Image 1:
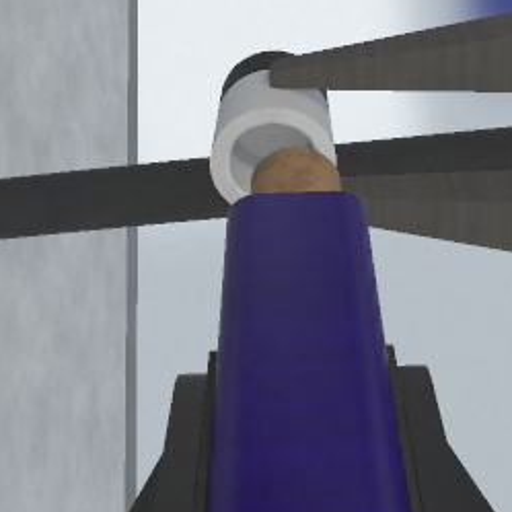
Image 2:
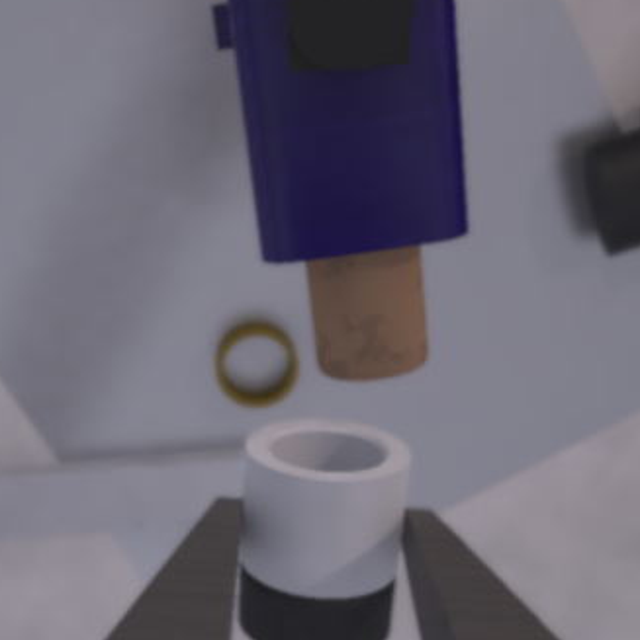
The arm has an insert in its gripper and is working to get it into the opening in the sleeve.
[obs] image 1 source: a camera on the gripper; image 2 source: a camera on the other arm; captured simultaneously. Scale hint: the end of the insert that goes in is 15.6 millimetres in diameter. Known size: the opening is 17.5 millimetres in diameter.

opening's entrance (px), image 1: [273, 164]
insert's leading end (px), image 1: [295, 180]
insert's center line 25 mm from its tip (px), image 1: [299, 292]
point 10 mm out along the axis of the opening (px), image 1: [272, 191]
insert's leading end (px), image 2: [372, 364]
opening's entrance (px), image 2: [327, 447]
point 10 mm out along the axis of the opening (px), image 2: [332, 385]
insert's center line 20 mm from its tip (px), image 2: [359, 223]
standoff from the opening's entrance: 14.9 mm
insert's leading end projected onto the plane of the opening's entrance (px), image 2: [363, 460]
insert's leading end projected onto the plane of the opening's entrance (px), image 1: [293, 140]

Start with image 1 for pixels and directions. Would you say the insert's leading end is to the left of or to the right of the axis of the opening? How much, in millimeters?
4.1 mm right

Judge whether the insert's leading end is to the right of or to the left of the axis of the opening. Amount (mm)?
4.1 mm right

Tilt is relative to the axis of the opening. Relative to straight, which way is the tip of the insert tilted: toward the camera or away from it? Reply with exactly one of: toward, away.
toward

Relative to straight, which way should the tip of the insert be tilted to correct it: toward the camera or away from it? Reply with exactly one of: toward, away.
away

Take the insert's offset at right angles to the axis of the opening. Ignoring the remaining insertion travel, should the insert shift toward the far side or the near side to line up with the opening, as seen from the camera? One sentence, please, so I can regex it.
It should shift toward the far side.

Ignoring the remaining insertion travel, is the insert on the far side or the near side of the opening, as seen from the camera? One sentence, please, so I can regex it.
It is on the near side.

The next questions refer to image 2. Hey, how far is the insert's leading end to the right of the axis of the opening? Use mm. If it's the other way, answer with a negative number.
5.5

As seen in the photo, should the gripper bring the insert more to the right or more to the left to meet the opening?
It should bring it more to the left.

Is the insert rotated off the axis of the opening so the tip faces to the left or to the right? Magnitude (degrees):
10° right
